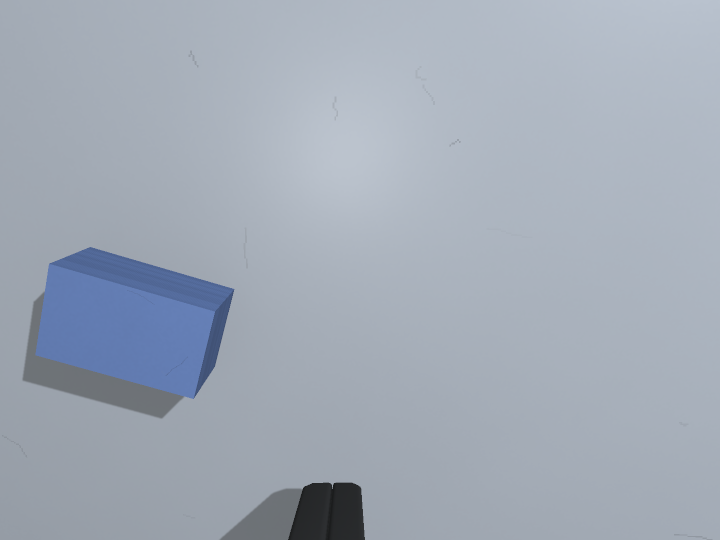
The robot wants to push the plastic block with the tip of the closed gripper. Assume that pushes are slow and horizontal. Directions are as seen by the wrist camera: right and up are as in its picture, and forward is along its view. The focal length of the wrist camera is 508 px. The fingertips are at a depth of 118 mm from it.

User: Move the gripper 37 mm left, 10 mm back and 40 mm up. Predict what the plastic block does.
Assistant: It slides along with almost no turn.
